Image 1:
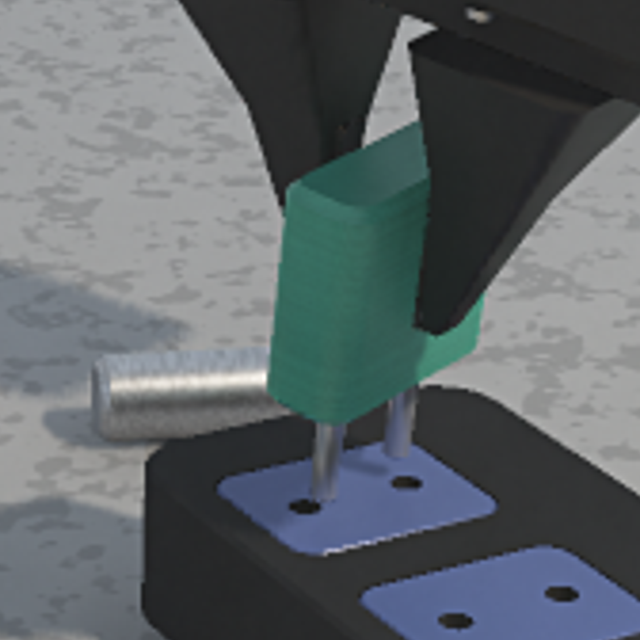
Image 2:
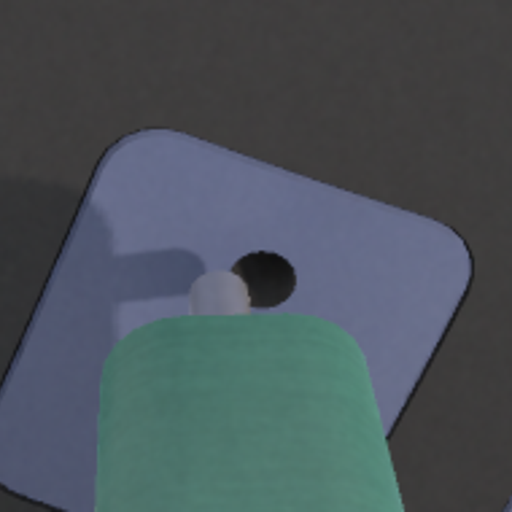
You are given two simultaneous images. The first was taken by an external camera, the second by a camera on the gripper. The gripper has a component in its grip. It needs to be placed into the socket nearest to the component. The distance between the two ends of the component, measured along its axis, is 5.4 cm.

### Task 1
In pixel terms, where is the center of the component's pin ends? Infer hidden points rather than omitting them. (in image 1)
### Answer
(359, 474)
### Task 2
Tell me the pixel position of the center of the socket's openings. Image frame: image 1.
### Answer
(356, 494)
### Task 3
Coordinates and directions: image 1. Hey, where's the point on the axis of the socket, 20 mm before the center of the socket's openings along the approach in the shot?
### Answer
(363, 377)
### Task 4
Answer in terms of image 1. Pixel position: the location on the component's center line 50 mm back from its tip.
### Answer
(396, 183)
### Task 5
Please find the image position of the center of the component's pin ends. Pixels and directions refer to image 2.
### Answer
(215, 391)
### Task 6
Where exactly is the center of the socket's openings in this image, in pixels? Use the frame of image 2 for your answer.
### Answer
(216, 373)
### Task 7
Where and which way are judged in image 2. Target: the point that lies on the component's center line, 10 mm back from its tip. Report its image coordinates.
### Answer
(222, 466)
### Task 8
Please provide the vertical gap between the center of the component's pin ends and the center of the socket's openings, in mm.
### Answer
3.4 mm
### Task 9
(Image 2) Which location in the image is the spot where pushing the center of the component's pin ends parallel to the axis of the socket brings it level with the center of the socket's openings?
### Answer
(218, 369)
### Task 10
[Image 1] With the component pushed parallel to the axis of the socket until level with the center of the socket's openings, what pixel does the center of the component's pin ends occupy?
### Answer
(358, 494)
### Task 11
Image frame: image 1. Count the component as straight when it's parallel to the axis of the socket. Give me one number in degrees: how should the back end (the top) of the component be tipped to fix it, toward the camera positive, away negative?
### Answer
-5.3°
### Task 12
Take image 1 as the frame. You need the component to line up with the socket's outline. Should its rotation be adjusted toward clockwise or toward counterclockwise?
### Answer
It should be adjusted toward clockwise.
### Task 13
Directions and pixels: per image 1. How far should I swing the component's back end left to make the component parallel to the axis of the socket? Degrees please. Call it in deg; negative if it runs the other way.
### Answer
3.2
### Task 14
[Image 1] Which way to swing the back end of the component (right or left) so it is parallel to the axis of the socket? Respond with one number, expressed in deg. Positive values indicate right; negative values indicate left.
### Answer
-3.2
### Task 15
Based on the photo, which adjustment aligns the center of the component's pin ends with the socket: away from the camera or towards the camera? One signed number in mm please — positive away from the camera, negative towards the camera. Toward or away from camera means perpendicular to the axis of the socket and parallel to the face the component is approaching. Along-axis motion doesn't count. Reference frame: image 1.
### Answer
-0.2
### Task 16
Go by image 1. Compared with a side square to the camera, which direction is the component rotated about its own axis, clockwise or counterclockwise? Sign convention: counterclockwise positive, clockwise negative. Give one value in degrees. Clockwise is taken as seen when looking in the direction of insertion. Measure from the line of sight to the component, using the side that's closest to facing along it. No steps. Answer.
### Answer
-33.8
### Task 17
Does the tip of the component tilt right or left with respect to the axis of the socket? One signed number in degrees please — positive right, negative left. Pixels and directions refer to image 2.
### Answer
-5.8
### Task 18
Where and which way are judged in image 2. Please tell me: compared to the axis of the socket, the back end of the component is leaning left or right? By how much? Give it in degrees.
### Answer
Right, 5.8°
